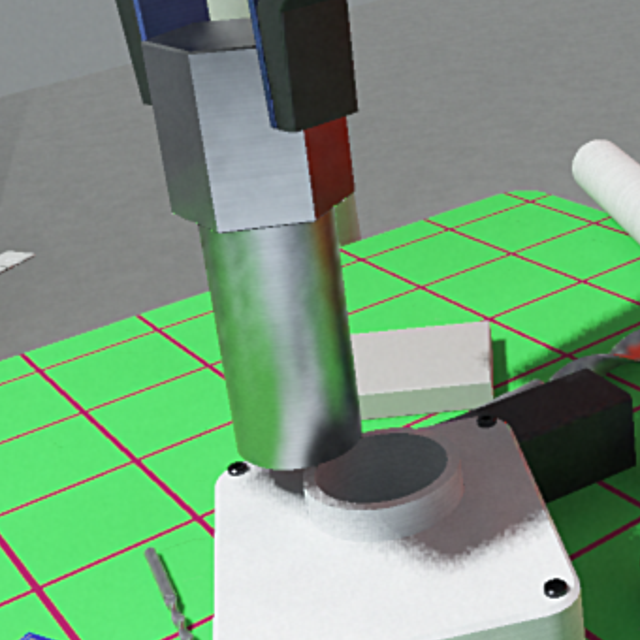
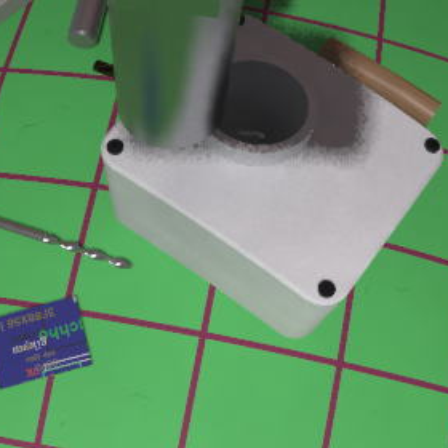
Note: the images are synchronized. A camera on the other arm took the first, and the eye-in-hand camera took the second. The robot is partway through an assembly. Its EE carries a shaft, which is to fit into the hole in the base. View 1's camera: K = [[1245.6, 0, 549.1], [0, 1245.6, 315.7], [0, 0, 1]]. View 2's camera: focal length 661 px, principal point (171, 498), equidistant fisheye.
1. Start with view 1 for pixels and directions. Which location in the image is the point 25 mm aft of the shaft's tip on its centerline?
(285, 339)
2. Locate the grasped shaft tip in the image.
(300, 437)
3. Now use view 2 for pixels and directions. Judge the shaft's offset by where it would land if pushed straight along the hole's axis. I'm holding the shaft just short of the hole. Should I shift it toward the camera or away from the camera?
I should shift it away from the camera.
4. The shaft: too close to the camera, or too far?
Too close
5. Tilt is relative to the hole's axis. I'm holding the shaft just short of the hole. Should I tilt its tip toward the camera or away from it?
Away from the camera.
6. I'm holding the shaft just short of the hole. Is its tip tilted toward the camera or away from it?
Toward the camera.
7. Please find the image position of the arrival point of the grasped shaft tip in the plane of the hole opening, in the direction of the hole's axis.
(170, 108)
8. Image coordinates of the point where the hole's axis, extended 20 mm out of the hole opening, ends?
(265, 60)
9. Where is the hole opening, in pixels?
(256, 100)
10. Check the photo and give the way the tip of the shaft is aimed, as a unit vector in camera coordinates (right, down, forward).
[-0.02, 0.00, 1.00]
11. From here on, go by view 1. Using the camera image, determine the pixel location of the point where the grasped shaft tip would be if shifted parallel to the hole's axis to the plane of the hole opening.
(301, 444)
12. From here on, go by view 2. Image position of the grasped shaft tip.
(171, 105)
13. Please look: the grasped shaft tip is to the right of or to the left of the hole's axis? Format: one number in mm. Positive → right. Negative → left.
-23.1
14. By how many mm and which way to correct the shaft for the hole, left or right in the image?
23.1 mm right
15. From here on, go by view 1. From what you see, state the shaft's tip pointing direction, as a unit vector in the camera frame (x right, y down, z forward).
[0.05, 0.91, 0.40]
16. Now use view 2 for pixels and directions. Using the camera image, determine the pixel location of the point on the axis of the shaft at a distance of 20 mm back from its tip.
(172, 62)
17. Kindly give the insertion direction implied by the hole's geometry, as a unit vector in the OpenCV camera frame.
[0.00, -0.03, 1.00]
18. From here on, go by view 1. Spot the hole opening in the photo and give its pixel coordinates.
(381, 466)
